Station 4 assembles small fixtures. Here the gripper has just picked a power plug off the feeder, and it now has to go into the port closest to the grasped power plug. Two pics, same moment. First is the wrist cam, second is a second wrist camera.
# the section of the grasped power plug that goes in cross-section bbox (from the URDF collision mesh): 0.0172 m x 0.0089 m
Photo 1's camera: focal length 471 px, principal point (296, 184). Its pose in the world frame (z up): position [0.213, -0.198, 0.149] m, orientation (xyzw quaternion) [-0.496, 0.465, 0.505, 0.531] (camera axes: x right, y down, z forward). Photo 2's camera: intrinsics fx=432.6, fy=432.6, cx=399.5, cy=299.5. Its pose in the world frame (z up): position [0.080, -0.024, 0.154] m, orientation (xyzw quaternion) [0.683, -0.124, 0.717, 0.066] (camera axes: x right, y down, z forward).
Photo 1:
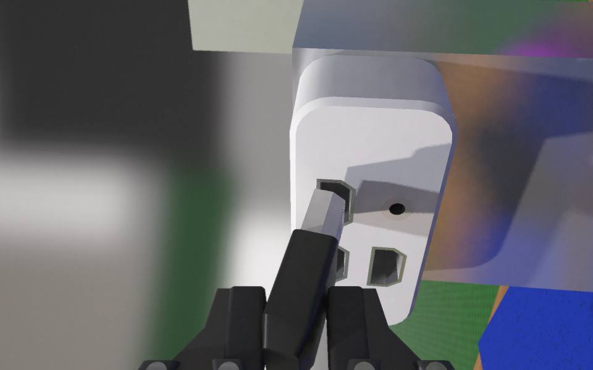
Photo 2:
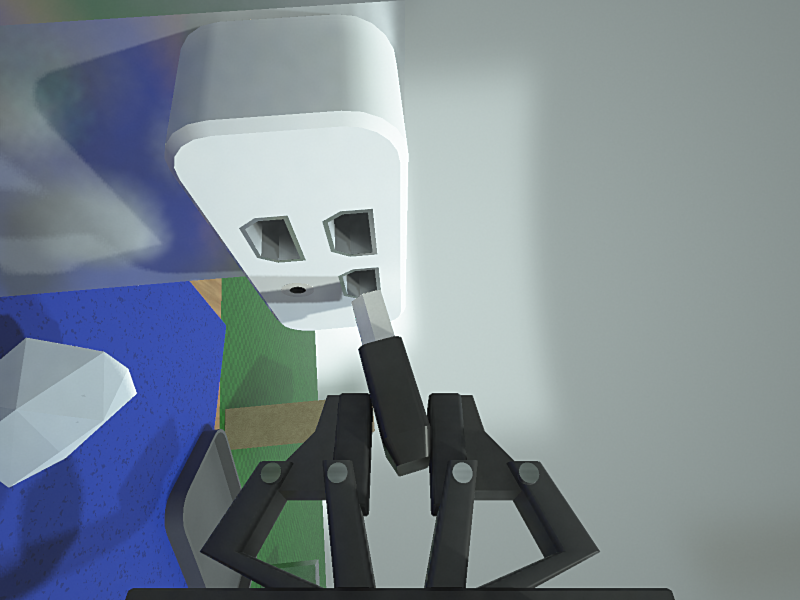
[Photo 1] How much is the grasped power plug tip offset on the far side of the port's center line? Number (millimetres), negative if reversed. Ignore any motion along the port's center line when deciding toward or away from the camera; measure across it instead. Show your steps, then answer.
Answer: Photo 1: tip at (329, 210), port at (335, 205)
Photo 2: tip at (367, 307), port at (360, 284)
Let g be the gap along the axis, d the offset away from photo 1's camera, and s the offset to the right in photo 1
s ≈ -1.5 mm
In photo 1 it looks 1.7 mm out along the axis: 0.67 g + 0.74 d + 0.01 s = 1.7
In photo 2 it looks 7.1 mm out along the axis: 0.9 g - 0.44 d + 0.03 s = 7.1
Solving: g = 6.3 mm, d = -3.4 mm
Answer: -3.4
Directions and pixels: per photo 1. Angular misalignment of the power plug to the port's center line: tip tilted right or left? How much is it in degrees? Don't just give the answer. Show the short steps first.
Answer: Tip at (329, 210)
30 mm back along its center line: (302, 300)
If it were straight, that would be at (324, 294)
The difference has a component of 22.6 px left
At about 4.08 px/mm, that's 22.6 / 4.08 = 5.5 mm
Its tail end leans asin(5.5 / 30) = 11° that way, so its tip points right
Answer: 11° right
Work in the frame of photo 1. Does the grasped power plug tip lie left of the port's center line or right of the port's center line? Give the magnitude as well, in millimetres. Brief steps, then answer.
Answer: Tip at (329, 210), port at (335, 205)
Gap along the axis ≈ 6.3 mm
Pushed straight in, it lands at (330, 196)
Its miss has a component of 5.0 px left
Scale that way ≈ 3.31 px/mm
Offset = 5.0 / 3.31 = 1.5 mm
Answer: 1.5 mm left
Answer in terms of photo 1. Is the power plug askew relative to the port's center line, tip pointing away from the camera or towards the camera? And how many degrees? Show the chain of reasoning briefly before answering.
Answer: If it were straight, the power plug would be seen about 43° from end-on
It's seen about 51° from end-on
Its tail end leans 51 - 43 = 8° away from the camera, so its tip points towards the camera
Answer: 8° towards
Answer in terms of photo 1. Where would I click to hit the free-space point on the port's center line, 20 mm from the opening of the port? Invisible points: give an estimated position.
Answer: (332, 254)
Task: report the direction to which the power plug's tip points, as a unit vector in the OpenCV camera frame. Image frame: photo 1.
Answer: [0.27, -0.71, 0.65]
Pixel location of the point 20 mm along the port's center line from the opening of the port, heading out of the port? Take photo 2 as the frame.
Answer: (364, 348)
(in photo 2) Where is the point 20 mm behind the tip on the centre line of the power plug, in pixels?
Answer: (385, 367)
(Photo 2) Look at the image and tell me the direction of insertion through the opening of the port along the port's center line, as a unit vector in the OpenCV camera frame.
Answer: [-0.09, -0.91, 0.41]
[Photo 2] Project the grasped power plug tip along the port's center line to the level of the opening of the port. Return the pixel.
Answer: (366, 289)
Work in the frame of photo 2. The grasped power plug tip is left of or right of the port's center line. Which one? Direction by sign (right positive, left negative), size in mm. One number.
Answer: 1.7
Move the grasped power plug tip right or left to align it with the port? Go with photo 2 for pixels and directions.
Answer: Left
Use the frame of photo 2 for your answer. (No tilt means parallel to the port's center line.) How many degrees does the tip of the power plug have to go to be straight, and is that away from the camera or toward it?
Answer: 8°, toward the camera
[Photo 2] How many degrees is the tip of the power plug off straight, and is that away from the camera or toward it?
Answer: 8°, away from the camera
